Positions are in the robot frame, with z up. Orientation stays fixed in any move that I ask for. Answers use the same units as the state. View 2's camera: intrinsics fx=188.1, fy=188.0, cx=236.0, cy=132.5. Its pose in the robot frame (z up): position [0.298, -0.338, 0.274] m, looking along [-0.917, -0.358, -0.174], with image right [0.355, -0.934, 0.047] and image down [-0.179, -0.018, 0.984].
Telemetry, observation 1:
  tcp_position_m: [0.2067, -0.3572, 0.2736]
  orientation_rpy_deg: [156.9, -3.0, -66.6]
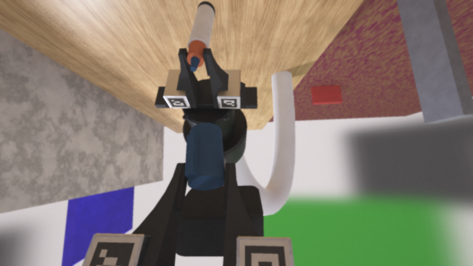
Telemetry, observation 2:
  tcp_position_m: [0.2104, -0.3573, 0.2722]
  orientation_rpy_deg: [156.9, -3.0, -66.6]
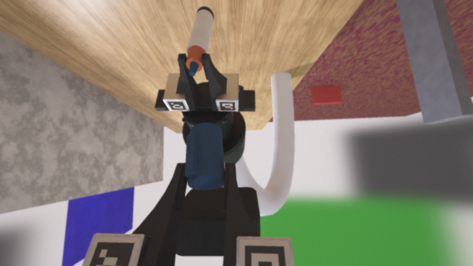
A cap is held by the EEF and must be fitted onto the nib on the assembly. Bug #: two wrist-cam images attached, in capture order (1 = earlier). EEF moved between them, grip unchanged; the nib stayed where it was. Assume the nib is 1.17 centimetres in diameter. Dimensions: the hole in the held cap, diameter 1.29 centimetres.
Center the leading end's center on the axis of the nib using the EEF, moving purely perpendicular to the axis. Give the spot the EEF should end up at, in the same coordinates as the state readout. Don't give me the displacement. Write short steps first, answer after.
Now at [0.2104, -0.3573, 0.2722]
Move by [-0.0002, 0.0131, -0.0028]
x: 0.2104 - 0.0002 = 0.2102
y: -0.3573 + 0.0131 = -0.3442
z: 0.2722 - 0.0028 = 0.2694
=> [0.2102, -0.3442, 0.2694]
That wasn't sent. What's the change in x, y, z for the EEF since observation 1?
[0.0037, -0.0001, -0.0014]
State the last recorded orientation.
[156.9, -3.0, -66.6]
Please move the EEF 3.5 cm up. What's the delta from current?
[0.0000, 0.0000, 0.0350]
